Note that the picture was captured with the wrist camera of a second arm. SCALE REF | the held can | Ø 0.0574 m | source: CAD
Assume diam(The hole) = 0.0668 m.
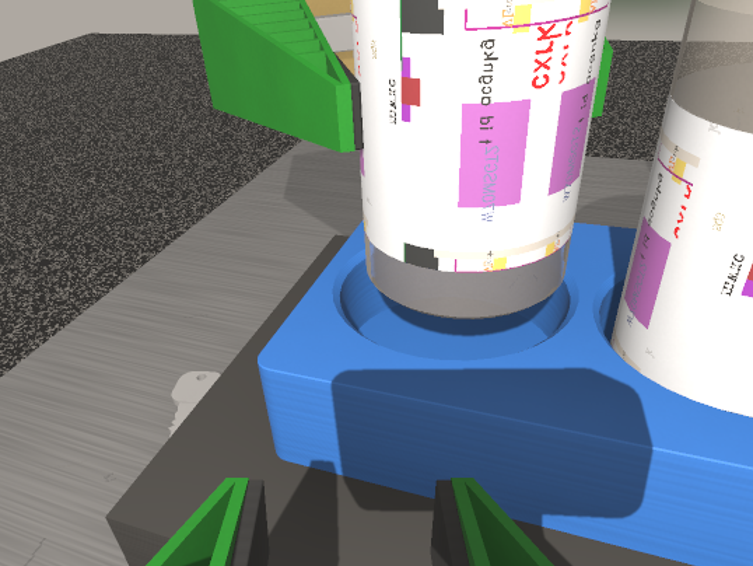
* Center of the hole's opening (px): (452, 284)
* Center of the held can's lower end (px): (463, 266)
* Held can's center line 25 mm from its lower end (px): (467, 187)
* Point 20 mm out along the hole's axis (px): (454, 222)
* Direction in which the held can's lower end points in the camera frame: [0.07, 0.80, 0.60]
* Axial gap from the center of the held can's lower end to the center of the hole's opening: 3.1 mm
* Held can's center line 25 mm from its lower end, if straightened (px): (467, 187)
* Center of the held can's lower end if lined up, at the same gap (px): (452, 275)

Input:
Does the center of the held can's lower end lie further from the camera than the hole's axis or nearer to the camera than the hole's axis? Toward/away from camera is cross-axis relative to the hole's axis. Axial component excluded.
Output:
Further

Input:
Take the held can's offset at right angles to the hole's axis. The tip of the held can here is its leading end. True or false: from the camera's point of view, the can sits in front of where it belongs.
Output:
False

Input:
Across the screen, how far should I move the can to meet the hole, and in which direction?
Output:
3.0 mm to the left

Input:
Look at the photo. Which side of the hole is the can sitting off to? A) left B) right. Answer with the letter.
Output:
B
